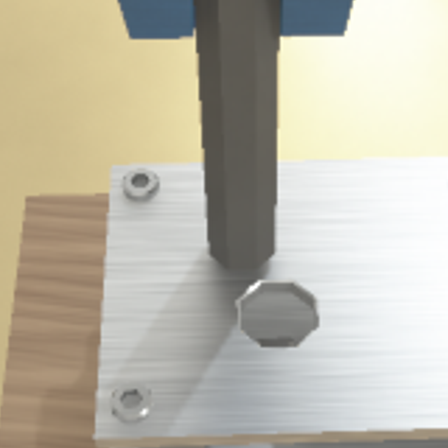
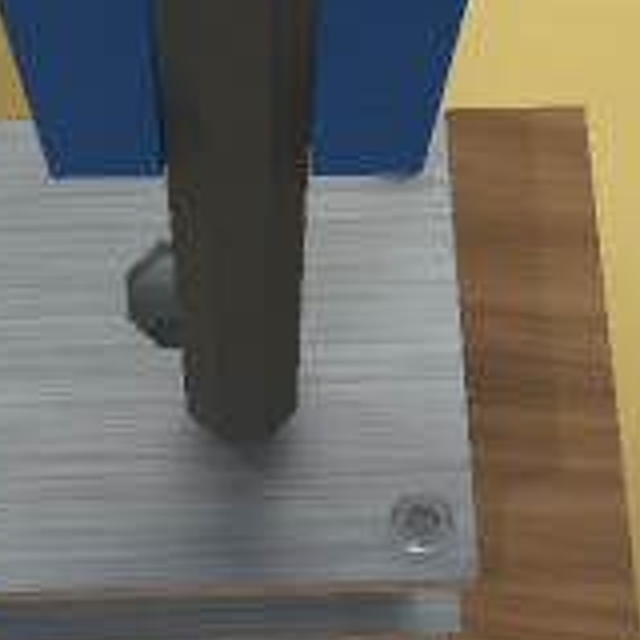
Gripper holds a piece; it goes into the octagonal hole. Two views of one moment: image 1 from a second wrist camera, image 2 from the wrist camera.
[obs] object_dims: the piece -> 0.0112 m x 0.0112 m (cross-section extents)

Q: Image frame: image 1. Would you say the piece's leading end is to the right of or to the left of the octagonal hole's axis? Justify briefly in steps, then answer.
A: Lower end at [242, 244], octagonal hole at [277, 313]
Gap along the axis ≈ 2.0 mm
Pushed straight in, it lands at [242, 251]
Its miss has a component of 35.8 px to the left
Scale that way ≈ 6.0 px/mm
Offset = 35.8 / 6.0 = 6.0 mm
Final answer: Left

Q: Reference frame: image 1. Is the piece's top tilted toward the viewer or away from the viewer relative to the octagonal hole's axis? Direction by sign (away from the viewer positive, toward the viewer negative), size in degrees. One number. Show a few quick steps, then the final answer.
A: If it were straight, the piece would be seen about 36° from end-on
It's seen about 36° from end-on
Its top leans 36 - 36 = 0°
Final answer: 0

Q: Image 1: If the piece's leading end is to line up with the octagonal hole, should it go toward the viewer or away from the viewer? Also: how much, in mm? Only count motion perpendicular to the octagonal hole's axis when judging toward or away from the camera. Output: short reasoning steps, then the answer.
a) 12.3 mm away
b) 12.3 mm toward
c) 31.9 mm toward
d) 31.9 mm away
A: Image 1: lower end at [242, 244], octagonal hole at [277, 313]
Image 2: lower end at [241, 392], octagonal hole at [186, 292]
Let g be the gap along the axis, d the offset away from image 1's camera, and s the offset to the right in image 1
s ≈ -6.0 mm
In image 1 it looks 11.3 mm out along the axis: 0.54 g + 0.84 d + 0.02 s = 11.3
In image 2 it looks -10.5 mm out along the axis: 0.45 g - 0.89 d + 0.08 s = -10.5
Solving: g = 2.0 mm, d = 12.3 mm
Final answer: b

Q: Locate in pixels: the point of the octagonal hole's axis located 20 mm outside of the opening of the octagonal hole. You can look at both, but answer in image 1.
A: [279, 240]

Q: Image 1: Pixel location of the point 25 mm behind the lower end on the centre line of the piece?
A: [240, 146]

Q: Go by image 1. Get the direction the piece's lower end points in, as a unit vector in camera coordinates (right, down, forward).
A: [-0.01, 0.63, 0.78]

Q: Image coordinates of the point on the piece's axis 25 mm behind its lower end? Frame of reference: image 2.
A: [239, 282]

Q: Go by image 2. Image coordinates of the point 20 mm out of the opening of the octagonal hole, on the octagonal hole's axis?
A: [178, 198]

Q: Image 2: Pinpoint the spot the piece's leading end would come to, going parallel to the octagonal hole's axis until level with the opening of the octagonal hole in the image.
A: [241, 400]
